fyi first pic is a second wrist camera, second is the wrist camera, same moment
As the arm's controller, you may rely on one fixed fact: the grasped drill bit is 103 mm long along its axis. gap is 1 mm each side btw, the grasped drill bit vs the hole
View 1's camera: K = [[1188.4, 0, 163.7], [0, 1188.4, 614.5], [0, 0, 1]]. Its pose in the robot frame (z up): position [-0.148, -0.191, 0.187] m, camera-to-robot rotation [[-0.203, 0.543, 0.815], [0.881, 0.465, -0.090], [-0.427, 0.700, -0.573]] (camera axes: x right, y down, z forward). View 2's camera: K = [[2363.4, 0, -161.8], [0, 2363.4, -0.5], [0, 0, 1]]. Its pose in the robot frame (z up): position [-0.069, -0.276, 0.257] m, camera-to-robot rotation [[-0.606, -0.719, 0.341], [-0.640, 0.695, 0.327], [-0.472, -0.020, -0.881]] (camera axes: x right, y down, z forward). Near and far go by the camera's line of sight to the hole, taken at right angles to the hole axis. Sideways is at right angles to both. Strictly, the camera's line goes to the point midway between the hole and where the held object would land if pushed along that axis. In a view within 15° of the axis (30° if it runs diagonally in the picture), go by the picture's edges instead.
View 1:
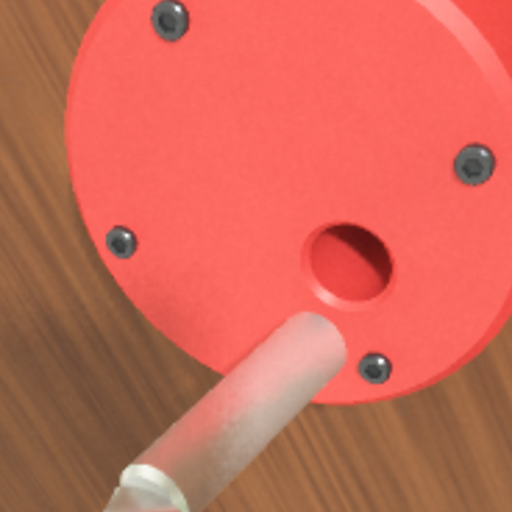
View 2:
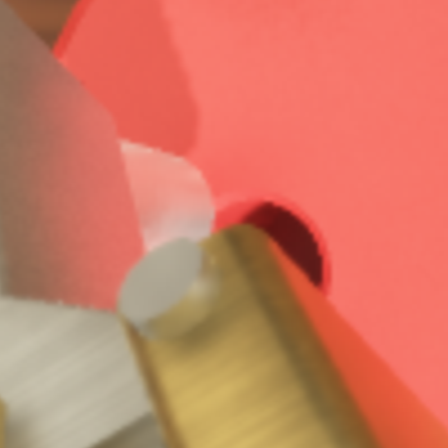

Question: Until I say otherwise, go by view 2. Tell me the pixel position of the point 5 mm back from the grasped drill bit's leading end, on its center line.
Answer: (146, 209)

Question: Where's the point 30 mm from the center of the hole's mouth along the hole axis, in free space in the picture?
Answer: (143, 296)

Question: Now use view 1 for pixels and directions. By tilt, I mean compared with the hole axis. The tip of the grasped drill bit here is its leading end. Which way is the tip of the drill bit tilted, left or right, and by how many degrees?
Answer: Right, 10 degrees

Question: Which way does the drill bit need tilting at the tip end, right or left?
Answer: Left

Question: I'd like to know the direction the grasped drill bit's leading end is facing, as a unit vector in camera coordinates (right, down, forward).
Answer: [0.56, -0.60, 0.56]

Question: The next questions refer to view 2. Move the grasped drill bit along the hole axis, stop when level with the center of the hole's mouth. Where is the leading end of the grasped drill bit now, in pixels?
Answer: (186, 207)

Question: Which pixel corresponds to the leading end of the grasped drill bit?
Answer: (158, 211)

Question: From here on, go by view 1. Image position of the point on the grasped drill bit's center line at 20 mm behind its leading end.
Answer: (250, 406)

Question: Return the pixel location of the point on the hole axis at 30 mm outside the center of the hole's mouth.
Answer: (275, 381)

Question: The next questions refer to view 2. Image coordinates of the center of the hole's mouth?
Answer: (252, 268)

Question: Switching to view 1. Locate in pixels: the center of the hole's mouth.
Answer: (347, 267)

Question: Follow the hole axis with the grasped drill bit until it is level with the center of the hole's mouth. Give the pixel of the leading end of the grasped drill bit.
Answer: (334, 314)

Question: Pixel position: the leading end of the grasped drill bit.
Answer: (317, 342)

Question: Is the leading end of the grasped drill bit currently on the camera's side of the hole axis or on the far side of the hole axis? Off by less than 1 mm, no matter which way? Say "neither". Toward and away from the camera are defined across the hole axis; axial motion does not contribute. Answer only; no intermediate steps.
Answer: Far side

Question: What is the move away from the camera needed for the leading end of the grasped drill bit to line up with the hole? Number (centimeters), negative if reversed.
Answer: -0.88

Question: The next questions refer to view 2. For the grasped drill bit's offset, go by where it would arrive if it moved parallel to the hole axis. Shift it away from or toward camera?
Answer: Toward
